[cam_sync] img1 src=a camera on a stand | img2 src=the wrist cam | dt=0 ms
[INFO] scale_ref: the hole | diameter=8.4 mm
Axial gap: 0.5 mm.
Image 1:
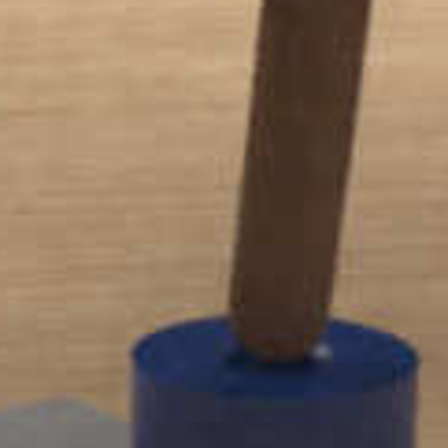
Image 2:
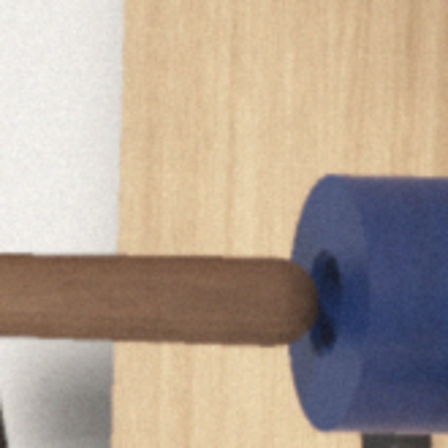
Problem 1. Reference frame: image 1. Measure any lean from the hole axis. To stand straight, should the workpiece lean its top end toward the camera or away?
away
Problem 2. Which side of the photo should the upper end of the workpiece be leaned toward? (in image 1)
The left.
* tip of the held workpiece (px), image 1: [274, 349]
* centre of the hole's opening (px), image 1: [274, 355]
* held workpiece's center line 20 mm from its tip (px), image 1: [298, 147]
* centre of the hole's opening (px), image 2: [323, 303]
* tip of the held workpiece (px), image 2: [318, 303]
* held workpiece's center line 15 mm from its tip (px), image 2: [151, 298]
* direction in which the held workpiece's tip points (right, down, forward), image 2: [0.94, 0.03, -0.35]
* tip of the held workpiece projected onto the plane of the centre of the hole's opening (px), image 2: [323, 303]
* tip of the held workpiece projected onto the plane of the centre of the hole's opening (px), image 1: [273, 355]
